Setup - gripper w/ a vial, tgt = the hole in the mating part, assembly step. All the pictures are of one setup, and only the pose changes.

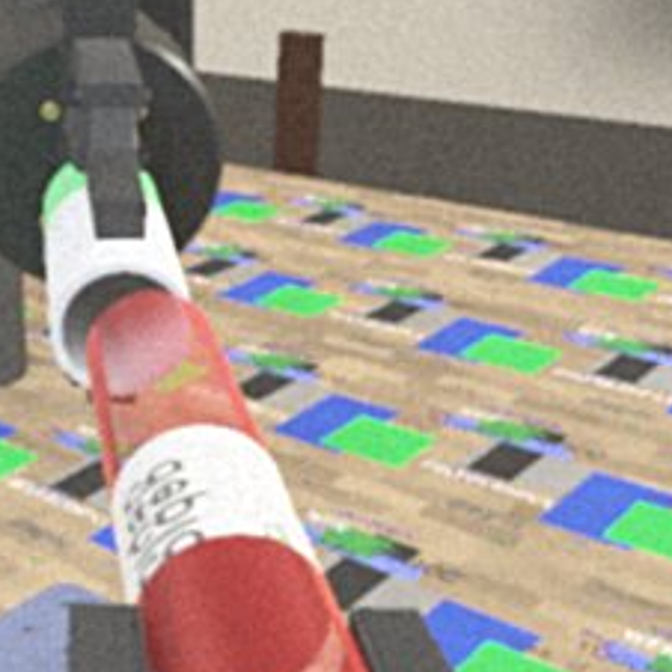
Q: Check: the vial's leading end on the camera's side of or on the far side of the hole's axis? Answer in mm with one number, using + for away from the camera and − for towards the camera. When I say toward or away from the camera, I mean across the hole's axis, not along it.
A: -2.4
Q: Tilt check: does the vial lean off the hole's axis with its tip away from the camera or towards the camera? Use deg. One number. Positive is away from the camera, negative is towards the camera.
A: 2
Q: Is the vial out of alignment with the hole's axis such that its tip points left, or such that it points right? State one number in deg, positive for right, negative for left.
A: -2
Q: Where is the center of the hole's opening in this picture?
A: (122, 329)
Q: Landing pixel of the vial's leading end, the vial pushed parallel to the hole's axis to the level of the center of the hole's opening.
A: (142, 315)

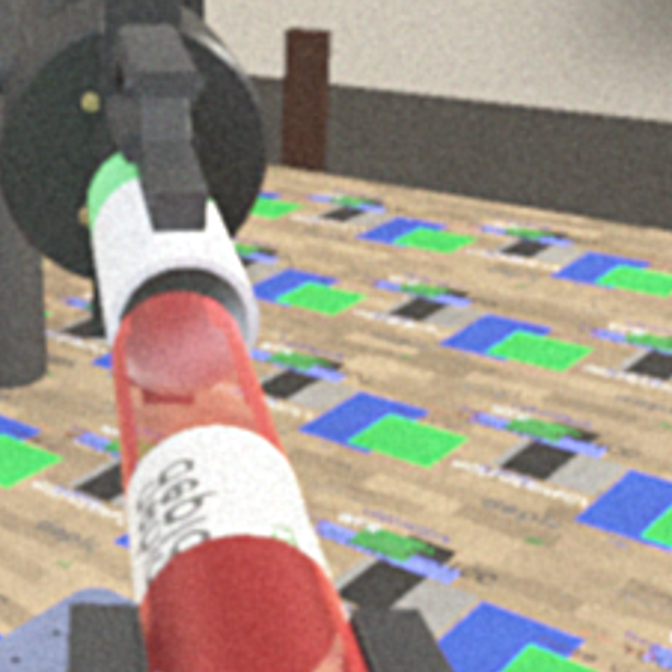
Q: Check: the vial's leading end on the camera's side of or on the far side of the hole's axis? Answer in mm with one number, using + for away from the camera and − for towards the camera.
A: 1.0
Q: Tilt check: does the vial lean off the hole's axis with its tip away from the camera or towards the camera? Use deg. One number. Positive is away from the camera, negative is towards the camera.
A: 3
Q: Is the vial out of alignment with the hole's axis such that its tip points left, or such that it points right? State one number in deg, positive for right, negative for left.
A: 1
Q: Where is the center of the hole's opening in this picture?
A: (183, 326)
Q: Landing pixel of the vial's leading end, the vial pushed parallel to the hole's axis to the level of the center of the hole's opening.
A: (171, 335)
